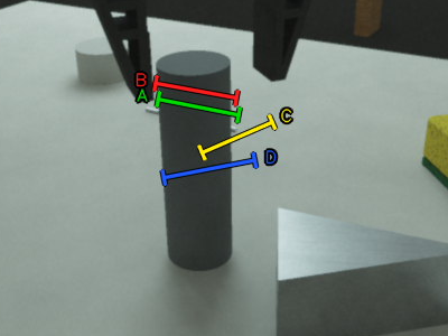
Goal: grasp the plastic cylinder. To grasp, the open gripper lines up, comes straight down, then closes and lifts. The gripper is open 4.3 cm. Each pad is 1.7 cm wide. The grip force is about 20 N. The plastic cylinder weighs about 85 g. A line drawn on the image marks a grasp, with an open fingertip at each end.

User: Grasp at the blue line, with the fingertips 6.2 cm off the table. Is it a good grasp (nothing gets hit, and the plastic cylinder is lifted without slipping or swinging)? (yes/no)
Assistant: no
